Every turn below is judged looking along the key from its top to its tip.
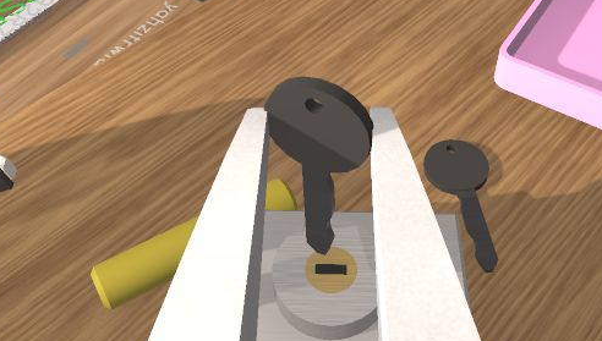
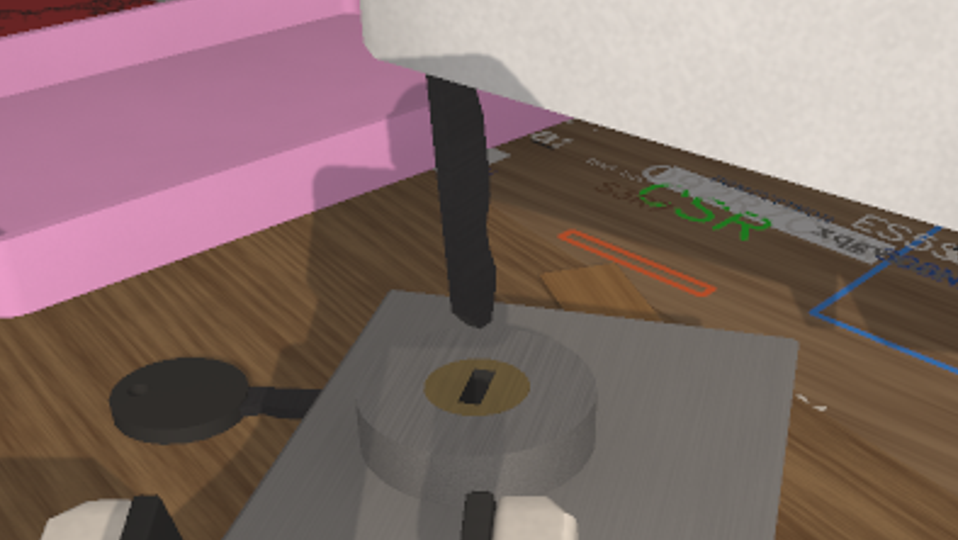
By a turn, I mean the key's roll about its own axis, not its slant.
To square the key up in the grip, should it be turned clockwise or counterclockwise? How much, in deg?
21 degrees counterclockwise
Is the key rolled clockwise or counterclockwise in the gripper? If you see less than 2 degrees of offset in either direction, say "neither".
clockwise
